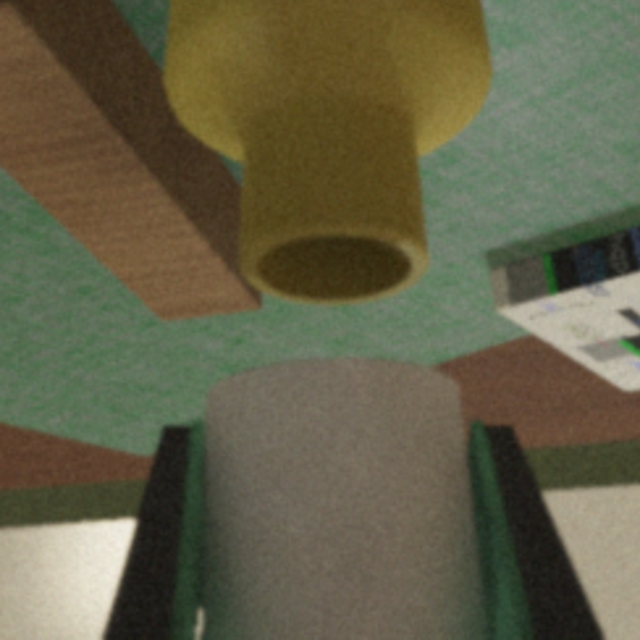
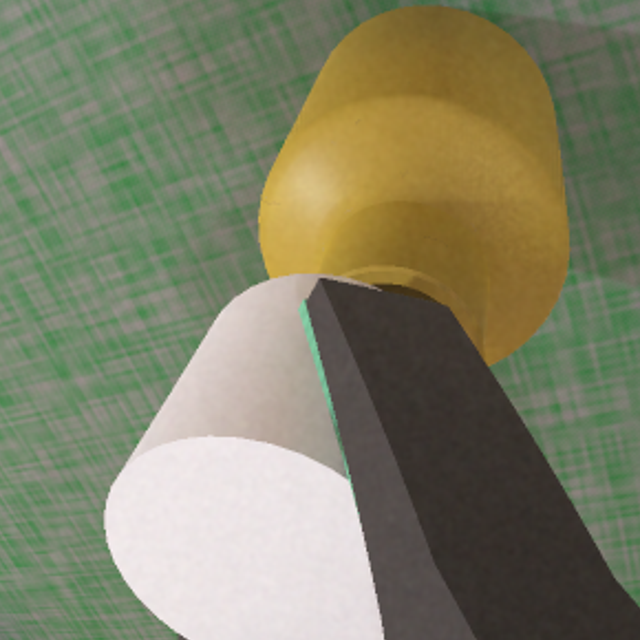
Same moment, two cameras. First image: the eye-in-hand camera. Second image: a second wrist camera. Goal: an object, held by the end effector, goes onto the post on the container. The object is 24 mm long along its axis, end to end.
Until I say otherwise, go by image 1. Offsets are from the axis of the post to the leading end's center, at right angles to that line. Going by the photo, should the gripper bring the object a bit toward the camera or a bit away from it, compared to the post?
A bit toward the camera, 5.1 mm.
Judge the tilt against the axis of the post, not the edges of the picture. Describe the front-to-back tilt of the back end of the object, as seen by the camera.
Leaning away from the camera
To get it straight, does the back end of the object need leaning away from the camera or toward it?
Toward the camera
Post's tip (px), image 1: (334, 269)
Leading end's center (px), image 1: (331, 393)
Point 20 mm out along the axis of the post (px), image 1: (341, 468)
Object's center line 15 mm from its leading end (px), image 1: (339, 557)
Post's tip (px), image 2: (389, 352)
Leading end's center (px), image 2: (330, 392)
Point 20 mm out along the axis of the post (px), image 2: (360, 476)
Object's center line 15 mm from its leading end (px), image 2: (287, 494)
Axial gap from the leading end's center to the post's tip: 11.5 mm
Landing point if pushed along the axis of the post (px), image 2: (349, 327)
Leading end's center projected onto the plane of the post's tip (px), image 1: (328, 288)
